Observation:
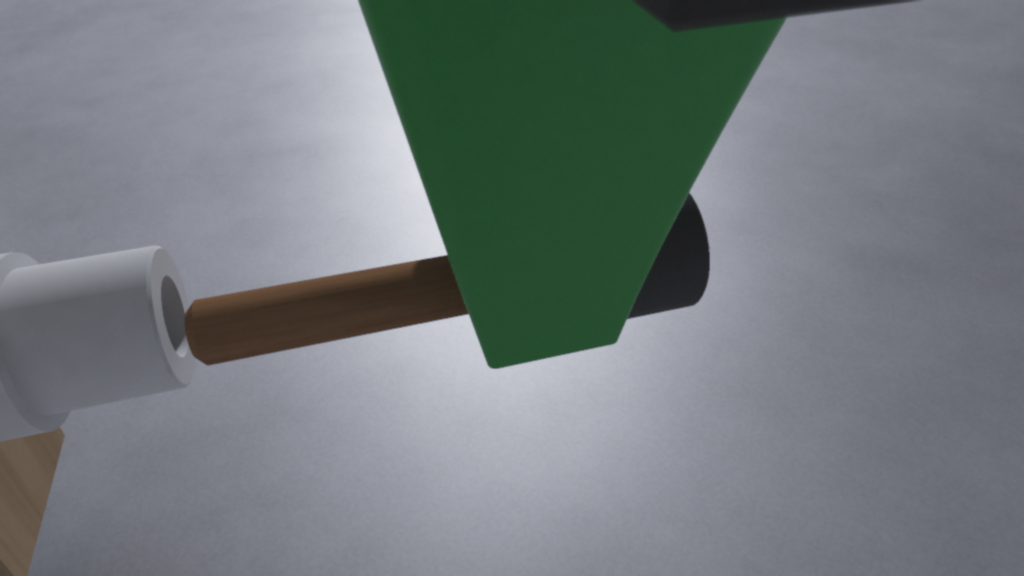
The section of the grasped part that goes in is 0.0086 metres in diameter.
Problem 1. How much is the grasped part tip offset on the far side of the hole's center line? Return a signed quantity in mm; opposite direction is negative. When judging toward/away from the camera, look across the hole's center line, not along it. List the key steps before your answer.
Leading end at (192, 334), hole at (174, 316)
Gap along the axis ≈ 2.1 mm
Pushed straight in, it lands at (174, 337)
Its miss has a component of 4.4 px nearer to the camera
Scale that way ≈ 2.04 px/mm
Offset = 4.4 / 2.04 = 2.2 mm
Final answer: -2.2

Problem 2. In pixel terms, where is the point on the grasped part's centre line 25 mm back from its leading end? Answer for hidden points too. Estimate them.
(387, 297)

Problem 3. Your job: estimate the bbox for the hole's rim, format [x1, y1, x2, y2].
[160, 275, 187, 357]

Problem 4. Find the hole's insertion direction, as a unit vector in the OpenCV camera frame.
[-0.96, 0.18, -0.19]

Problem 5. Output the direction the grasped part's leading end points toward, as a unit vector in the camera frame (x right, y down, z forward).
[-0.96, 0.18, -0.19]

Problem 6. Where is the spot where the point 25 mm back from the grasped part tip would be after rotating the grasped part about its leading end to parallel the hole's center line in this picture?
(387, 297)

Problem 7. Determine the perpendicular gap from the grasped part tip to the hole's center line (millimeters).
3.5
